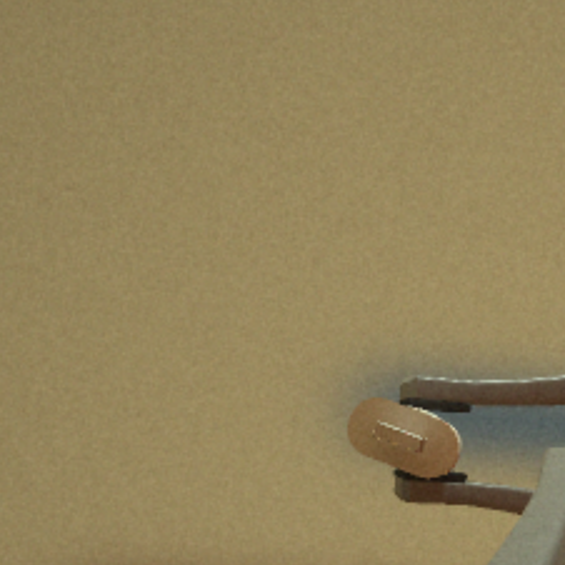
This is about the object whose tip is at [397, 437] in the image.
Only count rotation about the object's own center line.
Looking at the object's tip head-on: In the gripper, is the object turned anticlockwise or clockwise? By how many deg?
Clockwise, 17.4°
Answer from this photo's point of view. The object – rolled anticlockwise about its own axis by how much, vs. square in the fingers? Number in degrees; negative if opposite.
-17.4
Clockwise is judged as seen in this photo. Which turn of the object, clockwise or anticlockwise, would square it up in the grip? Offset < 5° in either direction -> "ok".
Anticlockwise
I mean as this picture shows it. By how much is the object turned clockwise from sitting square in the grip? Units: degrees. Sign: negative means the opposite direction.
17.4
